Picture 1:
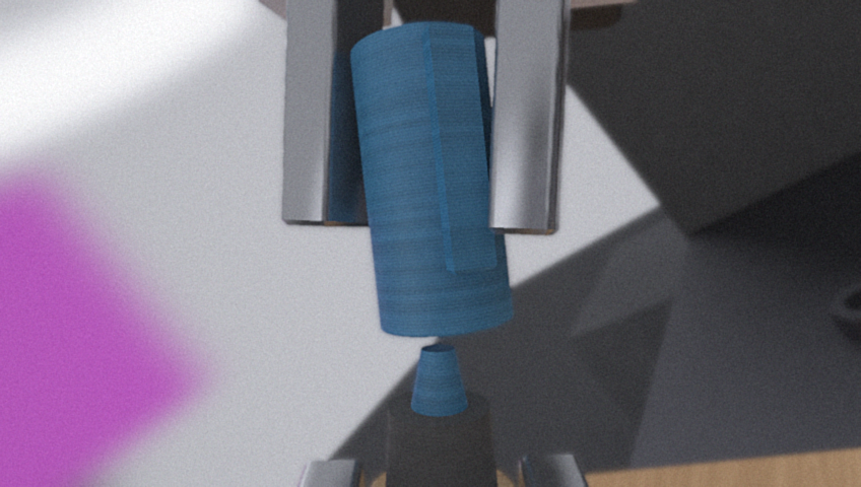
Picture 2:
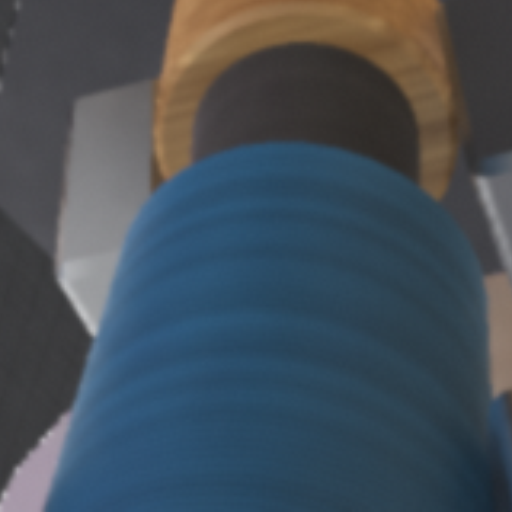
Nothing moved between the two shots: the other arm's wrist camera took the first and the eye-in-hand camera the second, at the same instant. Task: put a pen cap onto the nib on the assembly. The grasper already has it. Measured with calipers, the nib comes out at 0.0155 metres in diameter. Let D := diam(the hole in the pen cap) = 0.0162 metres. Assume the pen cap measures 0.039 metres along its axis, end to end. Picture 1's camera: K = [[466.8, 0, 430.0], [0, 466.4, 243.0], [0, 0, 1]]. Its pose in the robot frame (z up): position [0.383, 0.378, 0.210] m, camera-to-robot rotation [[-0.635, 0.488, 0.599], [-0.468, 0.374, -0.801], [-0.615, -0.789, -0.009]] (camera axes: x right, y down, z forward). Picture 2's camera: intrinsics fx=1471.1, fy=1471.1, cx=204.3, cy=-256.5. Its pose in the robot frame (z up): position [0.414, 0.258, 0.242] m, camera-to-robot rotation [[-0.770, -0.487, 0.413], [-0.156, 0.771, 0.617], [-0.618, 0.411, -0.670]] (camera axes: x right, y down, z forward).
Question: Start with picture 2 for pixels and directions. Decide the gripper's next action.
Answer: Swing the pen cap's tail end 4° to the right, pivoting on its leading end. Move the pen cap 5.2 mm away from the viewer. Then push it straight on.
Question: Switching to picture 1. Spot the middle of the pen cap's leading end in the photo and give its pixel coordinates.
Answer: [446, 321]
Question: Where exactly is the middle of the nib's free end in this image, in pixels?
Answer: [437, 347]
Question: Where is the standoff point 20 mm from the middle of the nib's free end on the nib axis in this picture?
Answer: [433, 200]
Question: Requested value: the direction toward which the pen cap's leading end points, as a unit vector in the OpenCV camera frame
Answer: [0.11, 0.99, 0.03]
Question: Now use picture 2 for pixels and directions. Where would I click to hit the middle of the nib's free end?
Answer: [303, 345]
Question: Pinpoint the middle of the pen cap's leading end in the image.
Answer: [299, 297]
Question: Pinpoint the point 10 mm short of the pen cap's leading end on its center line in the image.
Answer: [281, 444]
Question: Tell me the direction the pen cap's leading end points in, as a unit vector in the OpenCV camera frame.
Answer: [0.14, -0.33, 0.93]
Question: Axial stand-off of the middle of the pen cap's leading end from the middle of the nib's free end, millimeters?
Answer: 2.5 mm
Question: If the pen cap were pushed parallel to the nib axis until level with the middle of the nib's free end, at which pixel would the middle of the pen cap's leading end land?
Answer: [300, 265]
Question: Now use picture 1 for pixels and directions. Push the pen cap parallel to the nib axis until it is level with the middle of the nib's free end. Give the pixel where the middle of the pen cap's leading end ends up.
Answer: [447, 338]
